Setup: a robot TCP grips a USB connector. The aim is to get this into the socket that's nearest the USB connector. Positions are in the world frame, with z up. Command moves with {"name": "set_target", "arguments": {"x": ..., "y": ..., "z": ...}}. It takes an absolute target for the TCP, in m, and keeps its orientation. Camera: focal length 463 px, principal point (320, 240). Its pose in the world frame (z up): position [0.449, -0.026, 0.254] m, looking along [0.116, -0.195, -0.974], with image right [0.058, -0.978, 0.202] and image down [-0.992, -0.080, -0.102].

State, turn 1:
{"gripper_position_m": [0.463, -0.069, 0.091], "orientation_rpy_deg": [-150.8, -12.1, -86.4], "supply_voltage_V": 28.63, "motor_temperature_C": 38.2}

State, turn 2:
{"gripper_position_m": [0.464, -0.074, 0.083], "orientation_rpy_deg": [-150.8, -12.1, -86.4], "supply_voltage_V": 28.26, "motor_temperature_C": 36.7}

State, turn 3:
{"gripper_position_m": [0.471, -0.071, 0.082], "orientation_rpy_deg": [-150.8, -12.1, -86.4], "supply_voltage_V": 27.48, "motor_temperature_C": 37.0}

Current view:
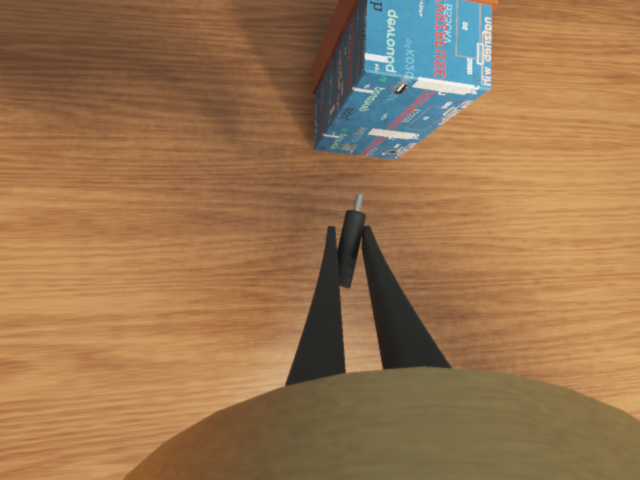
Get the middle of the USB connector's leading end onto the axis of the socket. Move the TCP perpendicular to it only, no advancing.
{"name": "set_target", "arguments": {"x": 0.471, "y": -0.084, "z": 0.087}}

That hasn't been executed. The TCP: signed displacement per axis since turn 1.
[0.008, -0.002, -0.009]

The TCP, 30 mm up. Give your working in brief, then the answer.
Now at [0.471, -0.071, 0.082]
Move by [0.000, 0.000, 0.030]
x: 0.471 + 0.000 = 0.471
y: -0.071 + 0.000 = -0.071
z: 0.082 + 0.030 = 0.112
=> {"name": "set_target", "arguments": {"x": 0.471, "y": -0.071, "z": 0.112}}
